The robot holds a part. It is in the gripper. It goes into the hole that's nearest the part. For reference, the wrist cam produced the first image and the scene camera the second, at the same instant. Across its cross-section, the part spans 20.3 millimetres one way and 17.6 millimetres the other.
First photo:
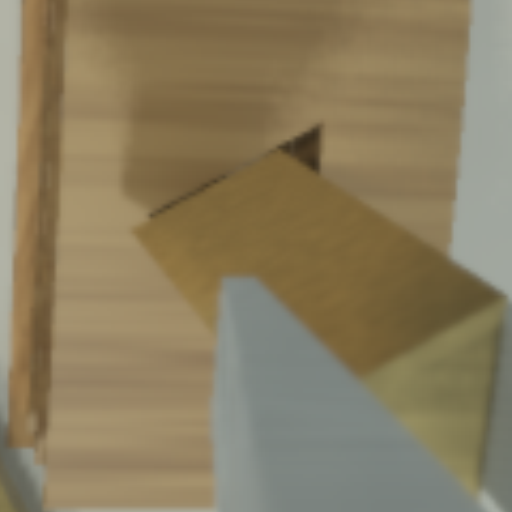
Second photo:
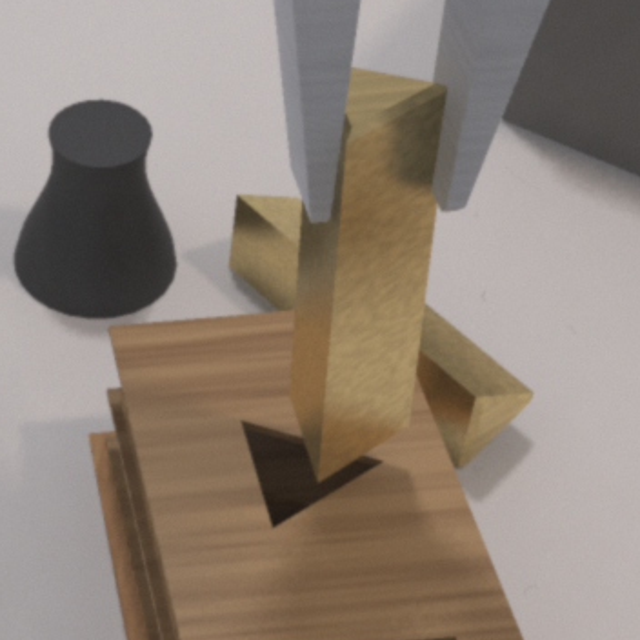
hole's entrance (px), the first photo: [260, 219]
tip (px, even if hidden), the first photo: [223, 229]
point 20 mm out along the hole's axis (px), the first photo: [299, 256]
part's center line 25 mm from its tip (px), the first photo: [278, 281]
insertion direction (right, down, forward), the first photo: [-0.01, -0.25, 0.97]
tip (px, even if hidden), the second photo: [338, 439]
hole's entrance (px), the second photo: [298, 468]
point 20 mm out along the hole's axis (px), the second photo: [310, 381]
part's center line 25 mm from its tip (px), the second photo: [348, 325]
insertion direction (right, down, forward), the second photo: [0.02, 0.76, 0.65]
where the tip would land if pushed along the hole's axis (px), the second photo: [334, 465]
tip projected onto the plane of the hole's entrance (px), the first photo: [213, 218]
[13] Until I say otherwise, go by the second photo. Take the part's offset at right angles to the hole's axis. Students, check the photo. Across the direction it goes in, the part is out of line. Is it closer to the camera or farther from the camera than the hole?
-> Farther
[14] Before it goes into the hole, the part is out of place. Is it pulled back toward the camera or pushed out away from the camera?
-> Pushed out
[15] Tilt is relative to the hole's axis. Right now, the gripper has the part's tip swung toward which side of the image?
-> Right
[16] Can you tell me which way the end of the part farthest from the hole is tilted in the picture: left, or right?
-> Left
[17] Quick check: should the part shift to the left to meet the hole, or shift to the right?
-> It should shift to the left.
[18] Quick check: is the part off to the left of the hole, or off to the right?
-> It's off to the right.
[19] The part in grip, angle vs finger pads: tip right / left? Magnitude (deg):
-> 2° right
